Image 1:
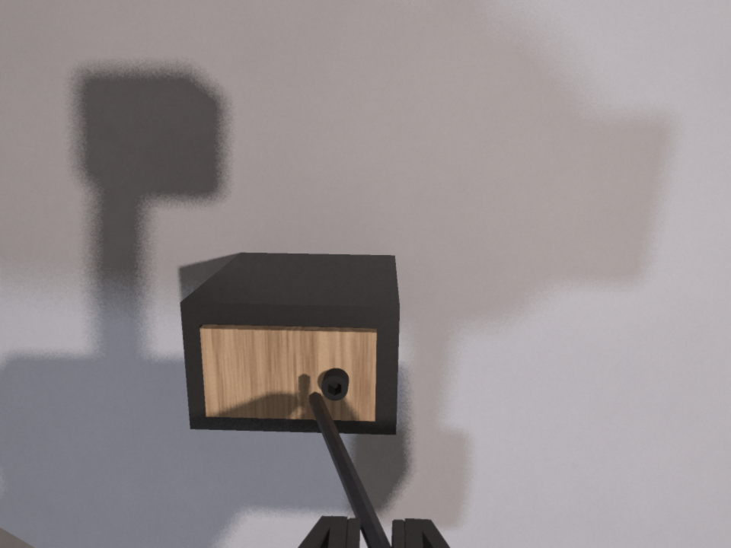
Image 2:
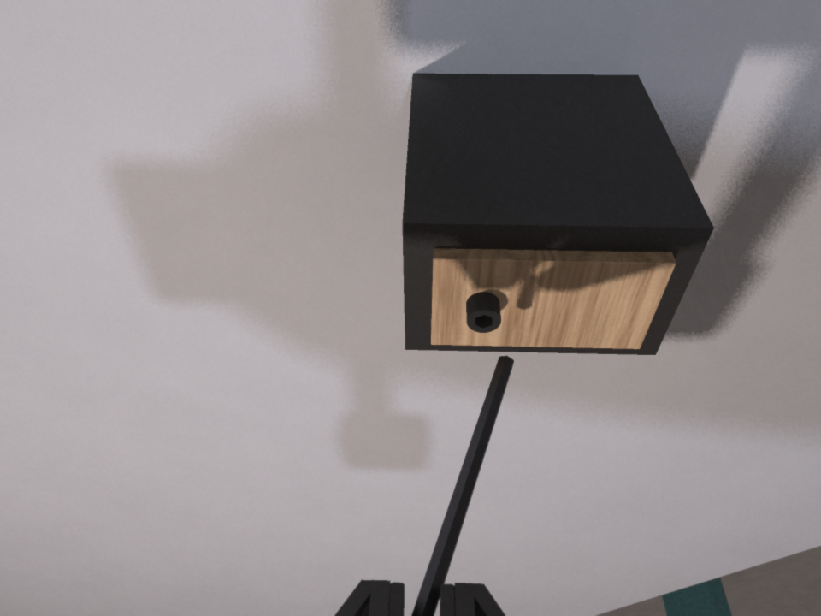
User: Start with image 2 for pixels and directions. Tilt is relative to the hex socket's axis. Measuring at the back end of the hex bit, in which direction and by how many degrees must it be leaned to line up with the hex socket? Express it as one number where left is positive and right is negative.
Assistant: -18°

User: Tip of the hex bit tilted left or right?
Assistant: Right

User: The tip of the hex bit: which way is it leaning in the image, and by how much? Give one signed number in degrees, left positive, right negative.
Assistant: -18°

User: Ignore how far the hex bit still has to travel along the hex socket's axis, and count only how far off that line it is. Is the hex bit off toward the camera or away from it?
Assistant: away

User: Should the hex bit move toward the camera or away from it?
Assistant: toward

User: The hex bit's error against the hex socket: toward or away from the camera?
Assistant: Away

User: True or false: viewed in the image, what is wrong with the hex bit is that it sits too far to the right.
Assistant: True

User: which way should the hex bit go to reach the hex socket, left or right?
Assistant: left
